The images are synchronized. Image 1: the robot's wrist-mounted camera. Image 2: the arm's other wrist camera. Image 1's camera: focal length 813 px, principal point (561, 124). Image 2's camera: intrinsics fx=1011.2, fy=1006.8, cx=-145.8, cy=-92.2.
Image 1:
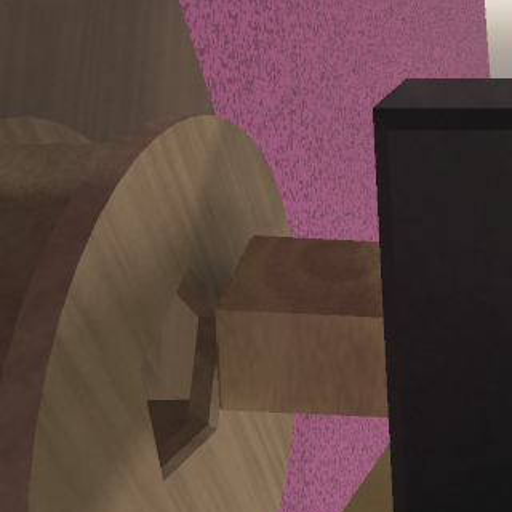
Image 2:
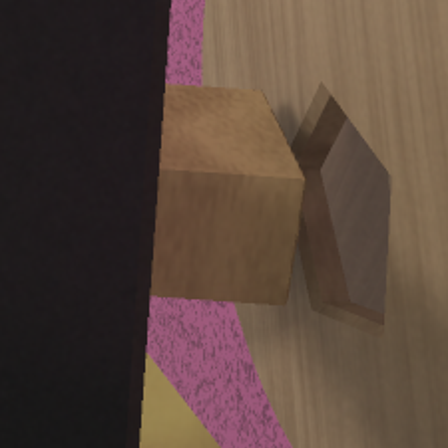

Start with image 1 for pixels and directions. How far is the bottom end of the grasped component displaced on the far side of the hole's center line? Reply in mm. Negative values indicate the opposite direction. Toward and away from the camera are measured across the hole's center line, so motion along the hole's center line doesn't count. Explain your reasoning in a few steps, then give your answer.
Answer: Image 1: tip at (243, 323), hole at (191, 369)
Image 2: tip at (263, 199), hole at (333, 212)
Let g be the gap along the axis, d the offset away from image 1's camera, and s the offset downward in image 1
s ≈ -6.1 mm
In image 1 it looks 6.1 mm out along the axis: 0.92 g + 0.39 d + 0.01 s = 6.1
In image 2 it looks -1.4 mm across the axis (down is positive): -0.84 d - 0.55 s = -1.4
Solving: g = 4.3 mm, d = 5.7 mm
Answer: 5.7

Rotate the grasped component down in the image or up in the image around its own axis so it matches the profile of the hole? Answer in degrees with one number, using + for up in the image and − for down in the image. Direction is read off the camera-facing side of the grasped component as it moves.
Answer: -5

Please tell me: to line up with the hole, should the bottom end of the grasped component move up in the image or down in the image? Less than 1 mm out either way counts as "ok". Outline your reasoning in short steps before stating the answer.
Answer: Tip at (243, 323), hole at (191, 369)
Gap along the axis ≈ 4.3 mm
Pushed straight in, it lands at (212, 323)
Its miss has a component of 46.3 px up in the image
Scale that way ≈ 7.58 px/mm
Offset = 46.3 / 7.58 = 6.1 mm
Answer: down

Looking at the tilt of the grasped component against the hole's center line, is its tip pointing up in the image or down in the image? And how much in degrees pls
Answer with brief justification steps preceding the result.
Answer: Tip at (243, 323)
10 mm back along its center line: (314, 326)
If it were straight, that would be at (314, 322)
The difference has a component of 4.3 px down in the image
At about 7.26 px/mm, that's 4.3 / 7.26 = 0.6 mm
Its rear end leans asin(0.6 / 10) = 3° that way, so its tip points up in the image
Answer: up, 3°

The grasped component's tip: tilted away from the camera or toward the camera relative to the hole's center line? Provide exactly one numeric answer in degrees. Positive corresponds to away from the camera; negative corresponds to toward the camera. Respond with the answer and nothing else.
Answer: -2

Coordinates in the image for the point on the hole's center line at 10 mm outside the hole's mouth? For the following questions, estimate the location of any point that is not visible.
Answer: (266, 368)

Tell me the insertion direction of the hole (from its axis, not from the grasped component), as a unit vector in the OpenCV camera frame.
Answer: [-1.00, 0.01, -0.01]

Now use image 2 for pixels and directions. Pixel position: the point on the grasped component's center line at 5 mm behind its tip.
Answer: (219, 196)

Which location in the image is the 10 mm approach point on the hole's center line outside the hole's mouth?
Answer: (239, 212)

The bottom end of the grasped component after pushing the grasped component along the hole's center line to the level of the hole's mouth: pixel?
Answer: (300, 199)
